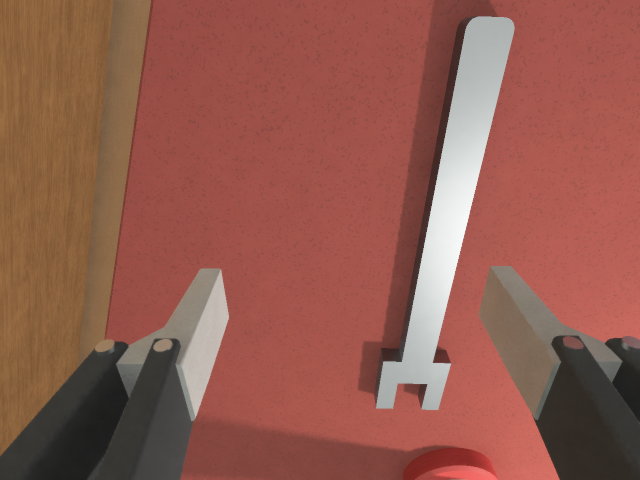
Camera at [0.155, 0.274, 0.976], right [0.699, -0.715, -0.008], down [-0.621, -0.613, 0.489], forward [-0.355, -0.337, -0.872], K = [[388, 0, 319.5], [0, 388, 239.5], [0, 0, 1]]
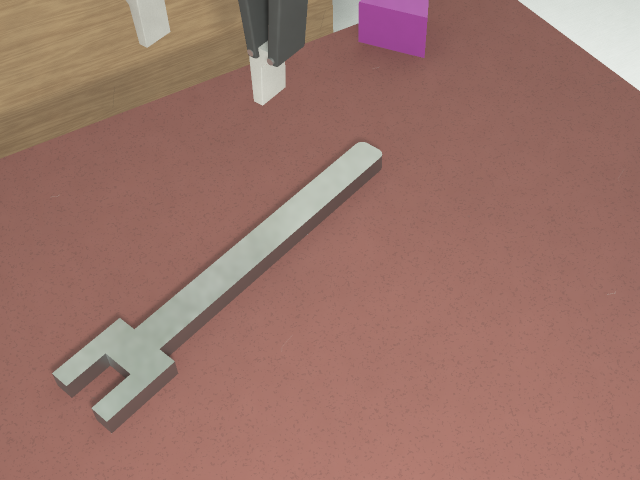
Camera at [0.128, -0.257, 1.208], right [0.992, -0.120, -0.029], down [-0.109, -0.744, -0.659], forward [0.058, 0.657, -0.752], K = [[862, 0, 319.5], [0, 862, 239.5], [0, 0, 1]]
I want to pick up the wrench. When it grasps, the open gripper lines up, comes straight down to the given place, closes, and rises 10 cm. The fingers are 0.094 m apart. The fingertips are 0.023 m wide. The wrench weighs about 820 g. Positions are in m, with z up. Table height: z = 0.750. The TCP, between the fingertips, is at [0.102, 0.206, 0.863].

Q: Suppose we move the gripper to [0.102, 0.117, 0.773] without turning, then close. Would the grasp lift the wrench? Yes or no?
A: No

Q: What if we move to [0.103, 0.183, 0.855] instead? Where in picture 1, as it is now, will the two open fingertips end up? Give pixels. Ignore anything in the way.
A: [277, 313] and [513, 311]

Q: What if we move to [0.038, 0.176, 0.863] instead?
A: [191, 413] and [400, 412]
